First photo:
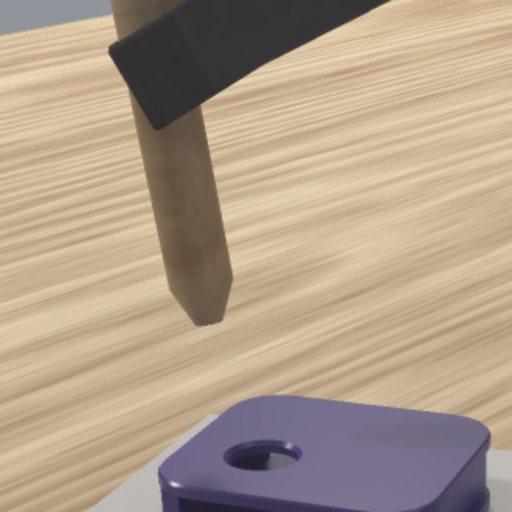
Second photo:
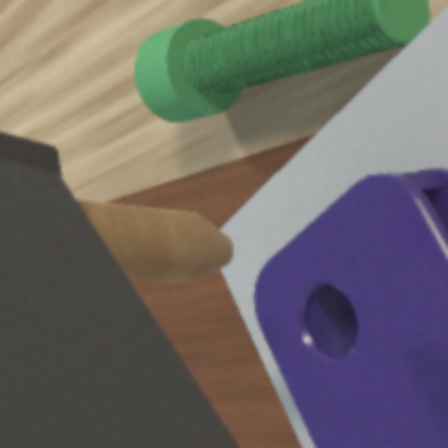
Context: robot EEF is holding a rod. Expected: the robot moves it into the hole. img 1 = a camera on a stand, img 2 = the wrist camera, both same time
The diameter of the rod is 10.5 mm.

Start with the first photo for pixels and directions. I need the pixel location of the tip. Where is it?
(208, 322)
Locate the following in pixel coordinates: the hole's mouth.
(262, 455)
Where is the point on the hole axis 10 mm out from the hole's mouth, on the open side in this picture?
(259, 396)
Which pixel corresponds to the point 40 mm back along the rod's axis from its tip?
(158, 65)
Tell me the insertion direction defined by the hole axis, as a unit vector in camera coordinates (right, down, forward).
[0.03, 0.88, 0.47]
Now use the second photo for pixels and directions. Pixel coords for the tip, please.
(224, 250)
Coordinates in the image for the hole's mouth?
(327, 322)
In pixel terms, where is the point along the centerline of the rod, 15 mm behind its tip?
(139, 242)
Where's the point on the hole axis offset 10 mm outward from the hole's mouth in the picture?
(278, 330)
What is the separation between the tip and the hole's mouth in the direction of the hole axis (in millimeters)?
19 mm
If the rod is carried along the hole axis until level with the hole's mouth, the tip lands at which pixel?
(319, 238)
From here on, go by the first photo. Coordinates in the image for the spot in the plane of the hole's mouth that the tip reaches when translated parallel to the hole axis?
(216, 432)
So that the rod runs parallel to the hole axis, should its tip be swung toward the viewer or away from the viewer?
away
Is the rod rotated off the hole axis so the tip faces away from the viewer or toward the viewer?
toward
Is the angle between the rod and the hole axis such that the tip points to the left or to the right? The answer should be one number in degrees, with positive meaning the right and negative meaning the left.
7
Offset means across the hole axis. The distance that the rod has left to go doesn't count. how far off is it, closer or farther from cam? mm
farther, 11 mm
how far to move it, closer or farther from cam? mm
closer, 11 mm
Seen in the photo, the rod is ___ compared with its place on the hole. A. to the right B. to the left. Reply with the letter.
B
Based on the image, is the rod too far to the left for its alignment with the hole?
Yes
